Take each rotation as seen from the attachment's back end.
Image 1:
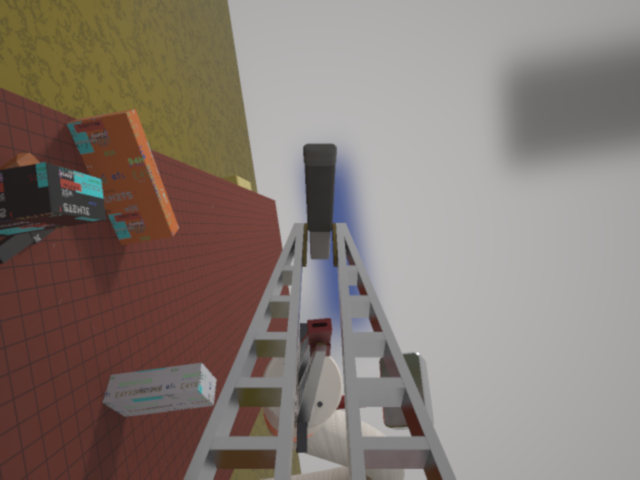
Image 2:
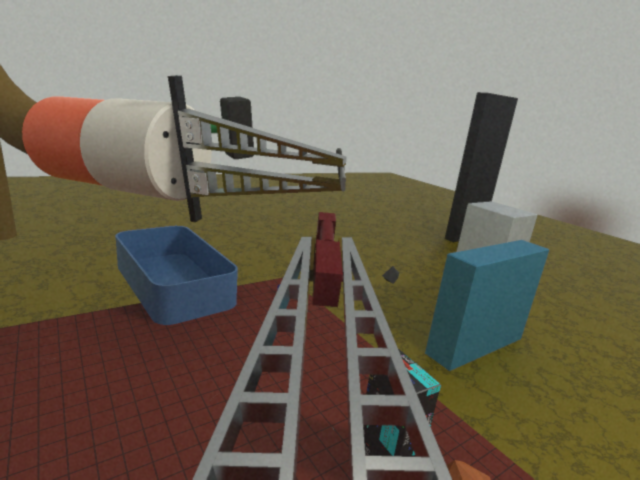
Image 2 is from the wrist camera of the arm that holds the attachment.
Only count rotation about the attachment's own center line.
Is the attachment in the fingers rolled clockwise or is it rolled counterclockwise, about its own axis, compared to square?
clockwise
